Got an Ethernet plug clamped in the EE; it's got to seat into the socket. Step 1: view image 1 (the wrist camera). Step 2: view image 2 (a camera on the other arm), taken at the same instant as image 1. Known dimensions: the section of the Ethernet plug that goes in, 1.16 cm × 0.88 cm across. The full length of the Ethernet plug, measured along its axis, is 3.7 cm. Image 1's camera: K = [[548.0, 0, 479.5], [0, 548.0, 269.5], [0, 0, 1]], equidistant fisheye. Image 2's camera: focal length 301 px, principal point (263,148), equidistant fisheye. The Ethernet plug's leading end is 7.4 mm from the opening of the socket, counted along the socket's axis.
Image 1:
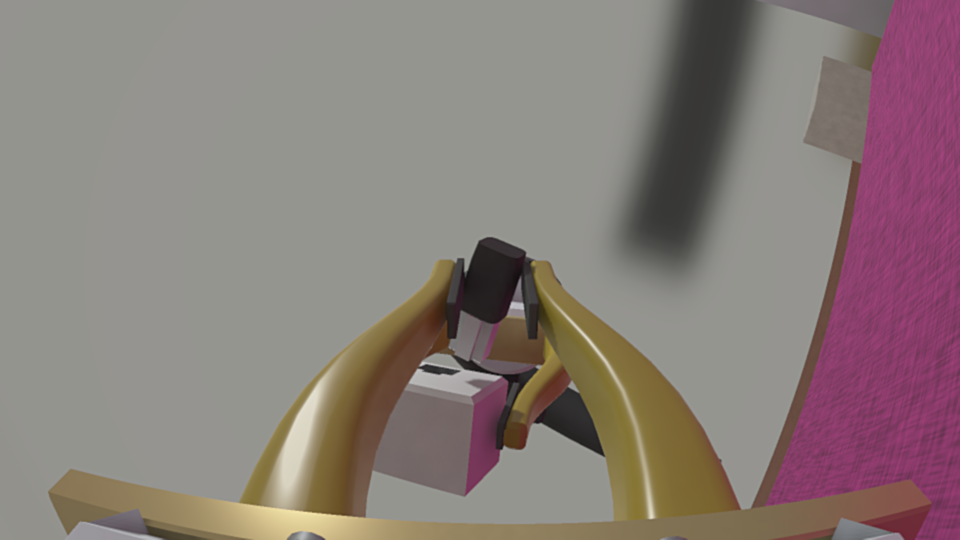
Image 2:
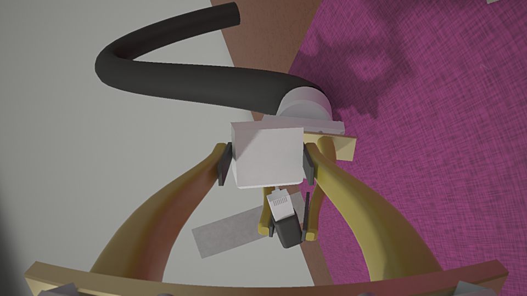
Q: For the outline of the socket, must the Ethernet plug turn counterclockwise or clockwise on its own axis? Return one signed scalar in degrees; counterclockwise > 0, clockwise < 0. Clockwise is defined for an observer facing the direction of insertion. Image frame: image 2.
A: 1

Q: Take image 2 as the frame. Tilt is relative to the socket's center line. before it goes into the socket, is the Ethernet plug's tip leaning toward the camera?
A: yes

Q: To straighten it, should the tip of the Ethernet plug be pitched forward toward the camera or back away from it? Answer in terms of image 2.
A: The tip should be pitched back away from the camera.

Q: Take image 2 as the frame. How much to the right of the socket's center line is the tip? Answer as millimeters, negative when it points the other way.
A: 10

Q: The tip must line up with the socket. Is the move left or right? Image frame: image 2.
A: Left

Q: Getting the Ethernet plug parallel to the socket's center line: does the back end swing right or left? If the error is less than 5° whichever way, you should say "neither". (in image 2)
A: Left

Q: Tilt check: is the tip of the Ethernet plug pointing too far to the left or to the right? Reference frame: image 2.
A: left
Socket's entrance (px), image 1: (438,369)
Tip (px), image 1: (468,352)
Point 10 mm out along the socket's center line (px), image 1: (441,339)
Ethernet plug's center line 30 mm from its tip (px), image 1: (496,267)
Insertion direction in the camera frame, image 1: [-0.09, 0.99, 0.06]
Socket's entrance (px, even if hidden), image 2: (259,183)
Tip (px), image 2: (277,195)
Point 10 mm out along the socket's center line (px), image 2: (260,200)
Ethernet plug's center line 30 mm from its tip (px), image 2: (289,232)
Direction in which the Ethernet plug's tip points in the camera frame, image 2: [-0.26, -0.85, -0.45]
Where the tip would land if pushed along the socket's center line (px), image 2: (277,182)
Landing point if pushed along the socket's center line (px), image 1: (466,374)

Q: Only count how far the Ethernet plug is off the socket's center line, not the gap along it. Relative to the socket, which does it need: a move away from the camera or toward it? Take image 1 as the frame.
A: away
